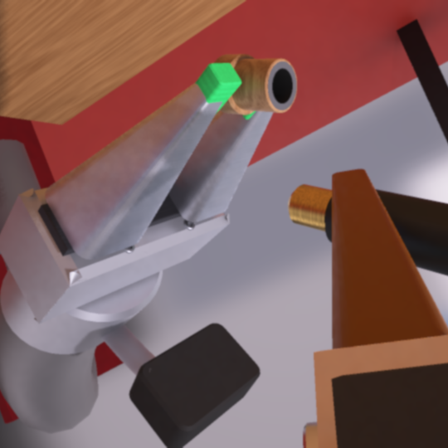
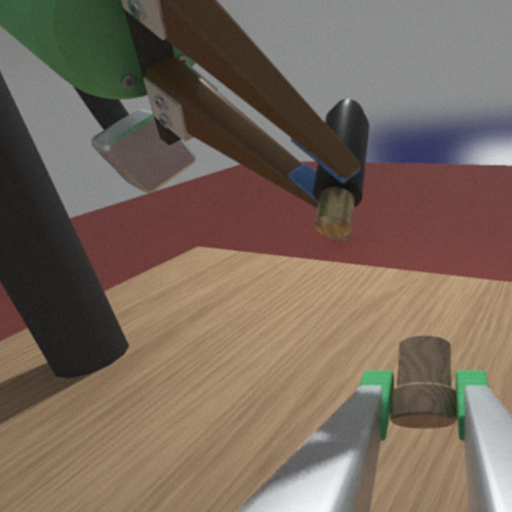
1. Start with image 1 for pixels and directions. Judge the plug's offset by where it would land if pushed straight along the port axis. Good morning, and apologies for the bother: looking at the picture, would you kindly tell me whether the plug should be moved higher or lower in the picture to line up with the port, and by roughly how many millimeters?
Higher, by 33 mm

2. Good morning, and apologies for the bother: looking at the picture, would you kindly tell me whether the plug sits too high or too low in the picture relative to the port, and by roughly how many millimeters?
Too low, by 33 mm

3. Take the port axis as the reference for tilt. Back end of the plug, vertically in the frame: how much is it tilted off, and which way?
2°, down

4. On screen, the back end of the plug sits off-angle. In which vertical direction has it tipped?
Down

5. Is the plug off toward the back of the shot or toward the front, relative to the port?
Toward the front

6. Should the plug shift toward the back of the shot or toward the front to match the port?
Toward the back
